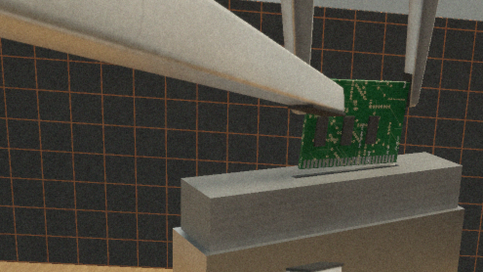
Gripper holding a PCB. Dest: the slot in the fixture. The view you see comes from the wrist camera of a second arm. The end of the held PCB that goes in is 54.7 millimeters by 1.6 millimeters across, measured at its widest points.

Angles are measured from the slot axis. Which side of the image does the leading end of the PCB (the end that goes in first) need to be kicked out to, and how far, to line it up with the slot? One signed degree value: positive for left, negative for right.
-4°

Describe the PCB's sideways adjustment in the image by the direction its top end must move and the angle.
Left, 4°

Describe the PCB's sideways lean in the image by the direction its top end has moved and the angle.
Right, 4°
